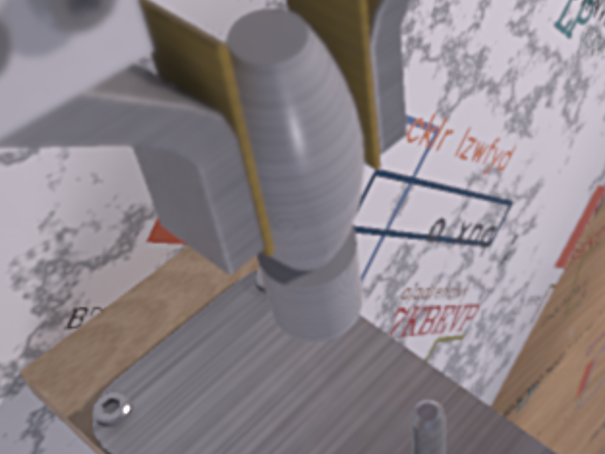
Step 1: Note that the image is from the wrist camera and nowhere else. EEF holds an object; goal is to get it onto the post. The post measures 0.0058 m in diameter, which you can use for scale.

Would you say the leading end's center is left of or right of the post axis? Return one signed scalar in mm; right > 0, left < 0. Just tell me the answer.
-15.0
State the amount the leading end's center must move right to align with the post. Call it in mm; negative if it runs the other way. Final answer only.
15.0
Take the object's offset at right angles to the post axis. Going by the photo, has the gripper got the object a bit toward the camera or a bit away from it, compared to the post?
A bit away from the camera, 6.6 mm.
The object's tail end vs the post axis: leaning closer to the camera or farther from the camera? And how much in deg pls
Closer, 8°
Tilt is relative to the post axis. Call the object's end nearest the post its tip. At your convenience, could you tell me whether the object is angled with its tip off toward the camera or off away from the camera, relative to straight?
Away
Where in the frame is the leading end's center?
(317, 302)
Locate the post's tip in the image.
(427, 411)
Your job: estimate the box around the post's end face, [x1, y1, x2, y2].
[417, 402, 437, 421]
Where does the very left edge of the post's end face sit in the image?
(417, 413)
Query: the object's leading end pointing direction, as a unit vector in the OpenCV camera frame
[-0.06, 0.59, 0.80]
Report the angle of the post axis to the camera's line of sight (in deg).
29°
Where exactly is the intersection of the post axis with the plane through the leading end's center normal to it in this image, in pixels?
(424, 326)
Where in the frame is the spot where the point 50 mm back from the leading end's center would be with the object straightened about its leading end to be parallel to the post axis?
(266, 20)
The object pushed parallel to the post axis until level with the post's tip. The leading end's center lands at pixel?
(333, 389)
